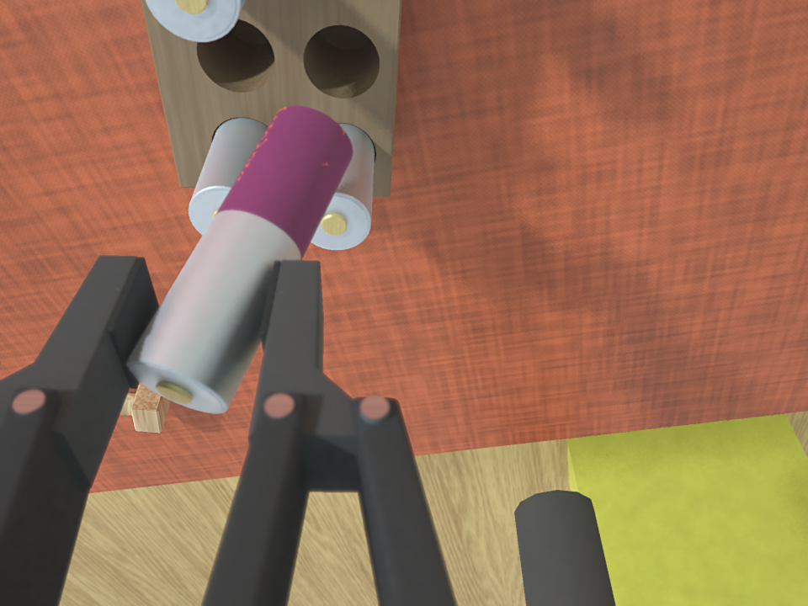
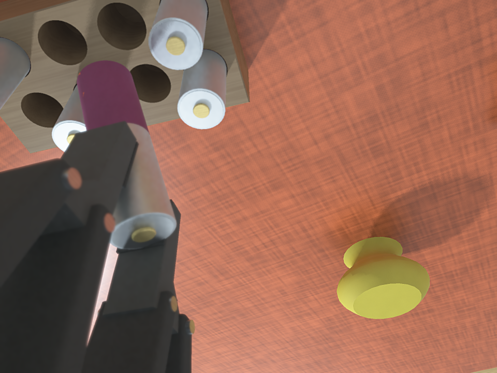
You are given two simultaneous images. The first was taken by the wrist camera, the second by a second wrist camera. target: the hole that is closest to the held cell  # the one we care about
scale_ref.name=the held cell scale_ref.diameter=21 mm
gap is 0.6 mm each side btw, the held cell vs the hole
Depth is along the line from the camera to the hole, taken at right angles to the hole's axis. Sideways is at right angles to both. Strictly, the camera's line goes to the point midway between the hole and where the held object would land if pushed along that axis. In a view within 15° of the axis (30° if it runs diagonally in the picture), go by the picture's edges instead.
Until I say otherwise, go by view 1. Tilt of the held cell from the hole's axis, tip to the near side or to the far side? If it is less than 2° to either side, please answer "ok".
near side
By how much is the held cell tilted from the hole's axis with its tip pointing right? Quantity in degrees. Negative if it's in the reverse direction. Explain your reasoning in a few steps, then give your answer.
Tip at [313, 138]
50 mm back along its center line: [222, 305]
If it were straight, that would be at [290, 277]
The difference has a component of 67.2 px left
At about 5.12 px/mm, that's 67.2 / 5.12 = 13.1 mm
Its rear end leans asin(13.1 / 50) = 15° that way, so its tip points right
So: +15
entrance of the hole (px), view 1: [341, 63]
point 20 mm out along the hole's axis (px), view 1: [337, 96]
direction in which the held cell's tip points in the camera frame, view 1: [0.31, -0.82, 0.49]
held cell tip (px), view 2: [105, 81]
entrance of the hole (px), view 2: [122, 27]
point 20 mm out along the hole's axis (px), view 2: [112, 46]
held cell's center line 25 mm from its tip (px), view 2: [116, 127]
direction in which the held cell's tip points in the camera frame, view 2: [-0.35, -0.80, 0.50]
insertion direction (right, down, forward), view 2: [-0.03, -0.69, 0.72]
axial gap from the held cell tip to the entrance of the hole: 42.2 mm
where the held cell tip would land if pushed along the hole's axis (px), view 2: [125, 36]
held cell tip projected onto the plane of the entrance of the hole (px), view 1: [326, 61]
